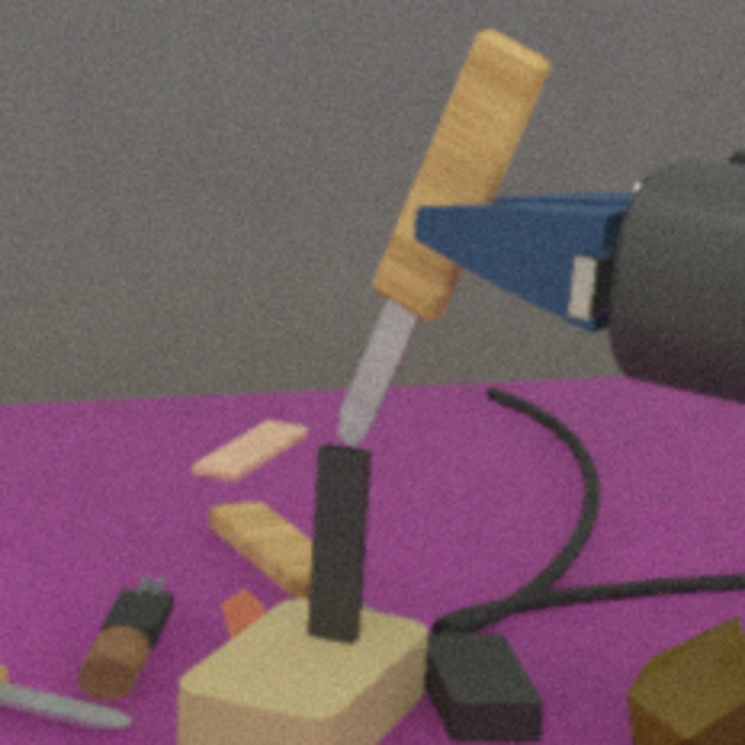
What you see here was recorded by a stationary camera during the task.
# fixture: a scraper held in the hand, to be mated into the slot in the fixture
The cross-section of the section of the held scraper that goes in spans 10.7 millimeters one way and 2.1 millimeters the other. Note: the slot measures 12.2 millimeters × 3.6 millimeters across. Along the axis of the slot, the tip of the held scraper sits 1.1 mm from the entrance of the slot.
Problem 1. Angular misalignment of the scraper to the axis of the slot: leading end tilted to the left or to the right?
Left
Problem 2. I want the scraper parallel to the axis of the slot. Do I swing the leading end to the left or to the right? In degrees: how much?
Right, 18°
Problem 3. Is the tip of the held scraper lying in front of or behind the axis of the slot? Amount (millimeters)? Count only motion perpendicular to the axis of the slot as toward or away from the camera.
Unclear from this view: probably between 1 mm in front and 13 mm behind. A closer look or another angle would help.
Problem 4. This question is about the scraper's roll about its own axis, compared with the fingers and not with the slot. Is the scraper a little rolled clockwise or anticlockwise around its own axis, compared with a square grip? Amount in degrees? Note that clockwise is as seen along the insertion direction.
Hard to tell from this view: probably between 19° clockwise and 23° anticlockwise. I'd look again from closer, or from another side.
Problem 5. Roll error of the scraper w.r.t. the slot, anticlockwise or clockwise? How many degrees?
Unclear from this view: somewhere between 18° clockwise and 23° anticlockwise. A closer look or another angle would help.
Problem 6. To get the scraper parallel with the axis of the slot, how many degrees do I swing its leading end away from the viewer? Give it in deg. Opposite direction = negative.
-7
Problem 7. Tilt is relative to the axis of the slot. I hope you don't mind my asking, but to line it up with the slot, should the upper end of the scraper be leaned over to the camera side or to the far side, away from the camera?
Far side
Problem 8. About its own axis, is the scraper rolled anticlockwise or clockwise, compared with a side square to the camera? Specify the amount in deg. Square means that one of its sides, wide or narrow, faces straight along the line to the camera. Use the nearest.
Can't tell exactly from this view: somewhere between 57° clockwise and 15° clockwise. I'd look again from closer, or from another side.
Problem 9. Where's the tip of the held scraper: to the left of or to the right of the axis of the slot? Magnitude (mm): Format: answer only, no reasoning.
0 mm
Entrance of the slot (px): (345, 449)
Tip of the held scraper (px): (346, 441)
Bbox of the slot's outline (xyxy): [323, 444, 366, 453]
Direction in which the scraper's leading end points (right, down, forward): [-0.38, 0.87, 0.32]
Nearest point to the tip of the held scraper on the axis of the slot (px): (345, 445)
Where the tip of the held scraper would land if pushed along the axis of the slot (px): (346, 445)
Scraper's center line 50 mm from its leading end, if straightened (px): (357, 278)
